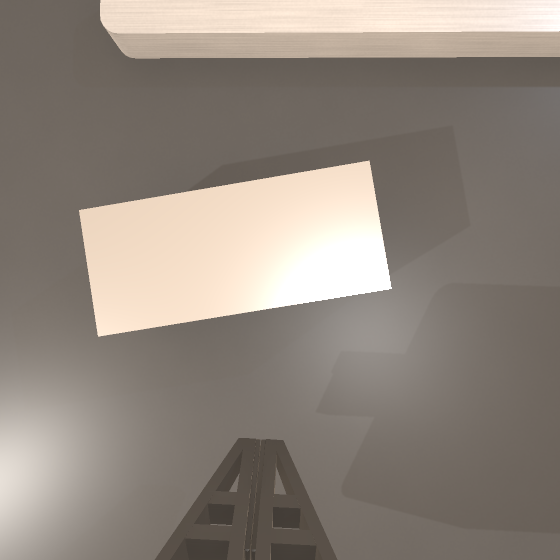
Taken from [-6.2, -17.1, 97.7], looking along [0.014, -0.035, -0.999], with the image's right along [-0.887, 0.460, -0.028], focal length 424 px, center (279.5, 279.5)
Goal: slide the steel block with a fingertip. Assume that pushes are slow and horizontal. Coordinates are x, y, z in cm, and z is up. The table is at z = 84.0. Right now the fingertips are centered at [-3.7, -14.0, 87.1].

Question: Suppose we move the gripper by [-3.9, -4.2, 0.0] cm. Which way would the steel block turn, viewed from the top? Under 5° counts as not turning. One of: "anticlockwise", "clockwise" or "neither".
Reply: anticlockwise

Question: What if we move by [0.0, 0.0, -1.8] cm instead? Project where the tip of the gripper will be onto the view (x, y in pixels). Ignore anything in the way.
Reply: [265, 423]

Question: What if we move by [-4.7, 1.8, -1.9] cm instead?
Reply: [436, 403]
